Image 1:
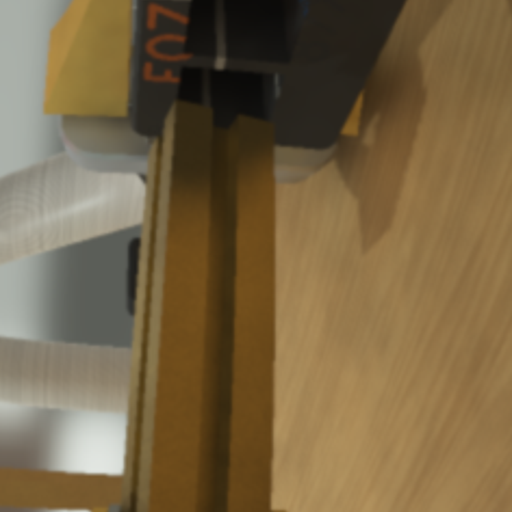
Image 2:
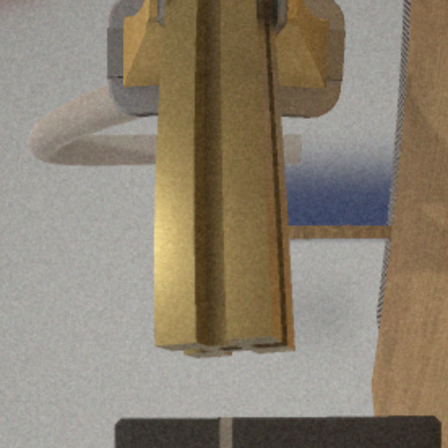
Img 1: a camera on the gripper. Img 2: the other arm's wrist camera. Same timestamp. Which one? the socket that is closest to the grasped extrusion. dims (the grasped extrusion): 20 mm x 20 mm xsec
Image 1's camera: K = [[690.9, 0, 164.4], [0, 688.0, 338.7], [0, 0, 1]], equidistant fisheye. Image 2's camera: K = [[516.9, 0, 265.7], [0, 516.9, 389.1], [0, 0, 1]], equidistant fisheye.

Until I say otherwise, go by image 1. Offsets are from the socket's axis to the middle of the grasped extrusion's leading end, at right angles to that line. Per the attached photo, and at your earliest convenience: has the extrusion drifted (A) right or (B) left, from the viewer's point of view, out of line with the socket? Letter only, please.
B

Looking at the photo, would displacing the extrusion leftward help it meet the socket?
No

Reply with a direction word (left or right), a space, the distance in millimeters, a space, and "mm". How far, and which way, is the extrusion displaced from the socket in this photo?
left 3.8 mm

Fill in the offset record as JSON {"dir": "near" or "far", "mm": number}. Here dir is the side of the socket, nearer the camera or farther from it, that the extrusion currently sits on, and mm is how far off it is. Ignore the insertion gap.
{"dir": "near", "mm": 3.3}

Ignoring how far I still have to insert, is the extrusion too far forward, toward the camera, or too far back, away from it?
It's too far forward.

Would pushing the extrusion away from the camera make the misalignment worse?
No

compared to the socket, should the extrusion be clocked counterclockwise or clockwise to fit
counterclockwise

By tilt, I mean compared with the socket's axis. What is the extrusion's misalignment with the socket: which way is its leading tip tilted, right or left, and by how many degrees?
Right, 2 degrees

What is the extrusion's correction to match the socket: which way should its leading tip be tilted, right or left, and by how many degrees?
Left, 2 degrees
